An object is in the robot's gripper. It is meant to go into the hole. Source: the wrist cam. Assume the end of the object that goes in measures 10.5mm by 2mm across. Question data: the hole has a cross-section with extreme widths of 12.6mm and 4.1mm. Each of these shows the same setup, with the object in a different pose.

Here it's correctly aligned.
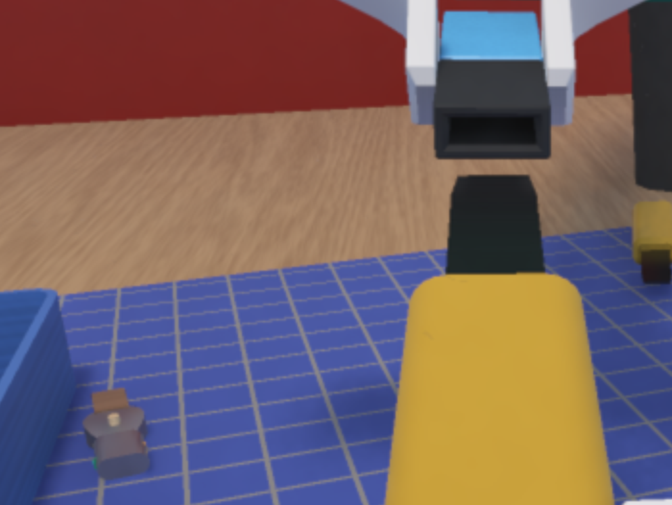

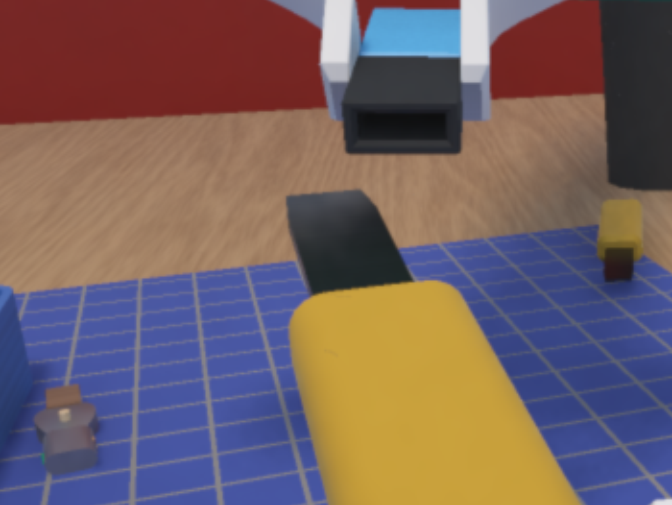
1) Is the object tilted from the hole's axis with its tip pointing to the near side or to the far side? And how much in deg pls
5 deg to the far side
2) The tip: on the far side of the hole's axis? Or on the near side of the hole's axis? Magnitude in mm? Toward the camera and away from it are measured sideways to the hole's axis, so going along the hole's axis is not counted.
3.1 mm to the far side

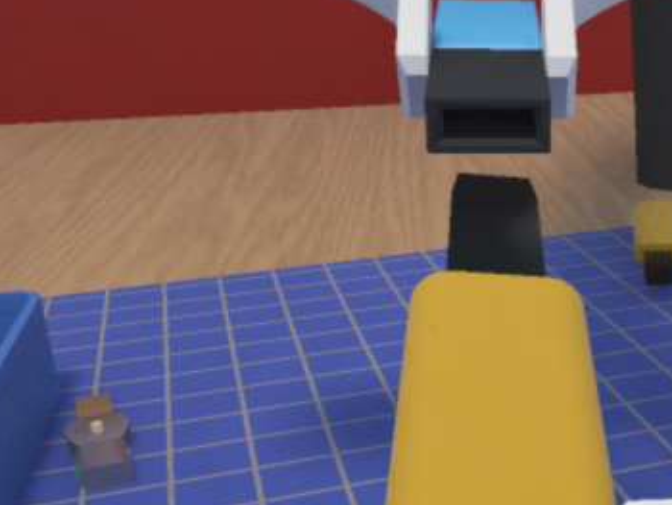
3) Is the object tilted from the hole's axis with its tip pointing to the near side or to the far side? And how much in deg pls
0 deg
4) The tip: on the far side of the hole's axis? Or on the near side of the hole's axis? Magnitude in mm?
4.5 mm to the far side

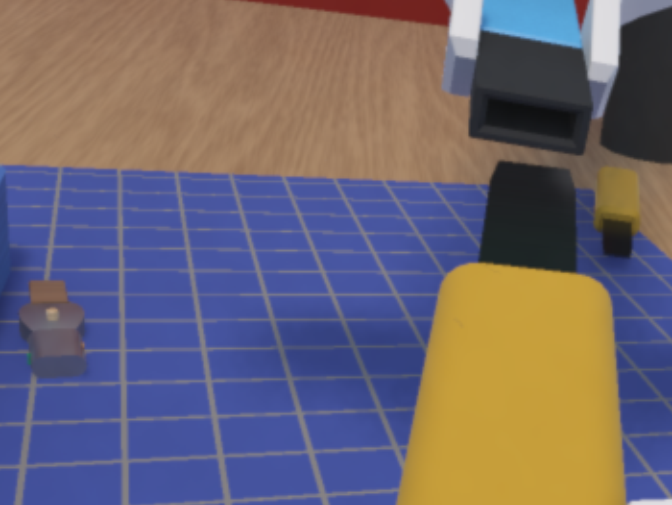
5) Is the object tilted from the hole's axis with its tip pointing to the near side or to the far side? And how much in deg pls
3 deg to the far side
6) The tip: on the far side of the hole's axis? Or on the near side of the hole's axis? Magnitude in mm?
0.0 mm
